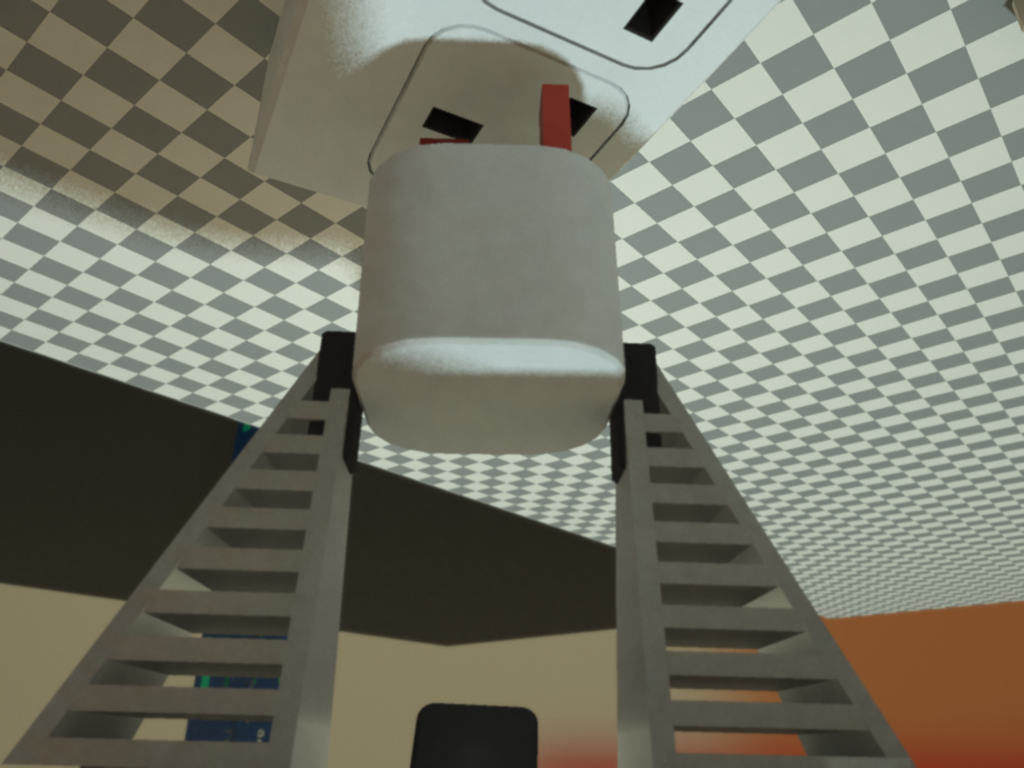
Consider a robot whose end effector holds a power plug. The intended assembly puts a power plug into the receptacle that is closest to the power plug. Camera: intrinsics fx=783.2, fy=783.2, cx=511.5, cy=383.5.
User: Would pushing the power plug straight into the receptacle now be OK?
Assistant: No. Turn the power plug 24° clockwise, as seen from its back end. Shift the power plug 4 mm further from the camera. Then guide it straight in.
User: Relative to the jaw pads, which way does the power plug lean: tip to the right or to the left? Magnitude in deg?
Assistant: Left, 2°
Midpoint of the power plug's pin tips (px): (490, 146)
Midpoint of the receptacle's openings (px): (492, 140)
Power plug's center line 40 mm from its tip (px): (488, 360)
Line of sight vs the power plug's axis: 48°
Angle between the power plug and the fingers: 2°
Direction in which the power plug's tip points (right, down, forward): [-0.01, -0.90, 0.43]
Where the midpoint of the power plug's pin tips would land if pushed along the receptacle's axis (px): (490, 122)
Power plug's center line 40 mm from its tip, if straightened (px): (484, 360)
